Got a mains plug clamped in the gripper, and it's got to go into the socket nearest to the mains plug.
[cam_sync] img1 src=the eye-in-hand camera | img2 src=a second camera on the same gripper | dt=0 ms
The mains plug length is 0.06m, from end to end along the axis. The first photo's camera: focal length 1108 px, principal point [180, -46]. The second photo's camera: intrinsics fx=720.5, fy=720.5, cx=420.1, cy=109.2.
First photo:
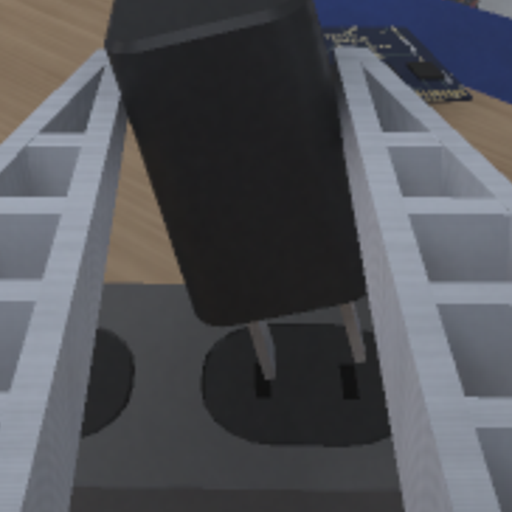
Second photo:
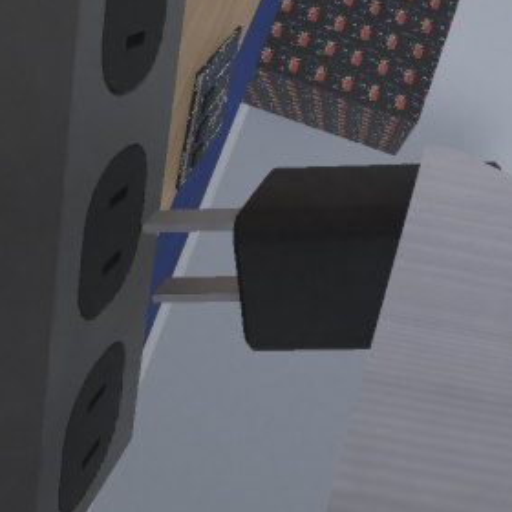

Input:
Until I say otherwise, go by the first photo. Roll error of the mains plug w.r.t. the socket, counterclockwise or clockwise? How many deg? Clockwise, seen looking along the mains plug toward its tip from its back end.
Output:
0 degrees

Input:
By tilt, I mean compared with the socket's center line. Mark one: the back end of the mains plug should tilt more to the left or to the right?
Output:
right

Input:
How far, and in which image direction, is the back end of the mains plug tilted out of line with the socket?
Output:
14° to the left

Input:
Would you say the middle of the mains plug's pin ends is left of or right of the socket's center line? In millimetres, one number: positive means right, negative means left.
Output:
1.1

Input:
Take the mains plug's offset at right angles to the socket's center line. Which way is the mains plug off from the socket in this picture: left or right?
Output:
right

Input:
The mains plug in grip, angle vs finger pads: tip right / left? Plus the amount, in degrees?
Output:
Right, 14 degrees

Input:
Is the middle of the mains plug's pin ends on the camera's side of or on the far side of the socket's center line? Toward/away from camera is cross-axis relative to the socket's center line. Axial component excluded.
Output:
Camera's side

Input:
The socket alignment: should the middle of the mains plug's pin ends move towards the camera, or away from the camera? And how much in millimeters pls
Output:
Away, 4.8 mm
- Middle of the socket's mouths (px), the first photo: [305, 380]
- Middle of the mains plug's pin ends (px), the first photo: [314, 356]
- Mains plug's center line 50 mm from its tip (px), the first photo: [223, 49]
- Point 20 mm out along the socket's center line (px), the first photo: [308, 269]
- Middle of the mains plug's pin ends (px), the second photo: [153, 256]
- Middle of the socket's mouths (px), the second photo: [115, 230]
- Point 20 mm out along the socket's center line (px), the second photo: [226, 252]
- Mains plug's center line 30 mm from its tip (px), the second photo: [327, 252]
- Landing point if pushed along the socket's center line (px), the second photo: [102, 245]
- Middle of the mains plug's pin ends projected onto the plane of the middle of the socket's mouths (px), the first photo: [313, 405]

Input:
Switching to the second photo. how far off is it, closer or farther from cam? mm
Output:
closer, 3.9 mm

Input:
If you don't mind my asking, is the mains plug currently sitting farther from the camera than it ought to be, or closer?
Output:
closer
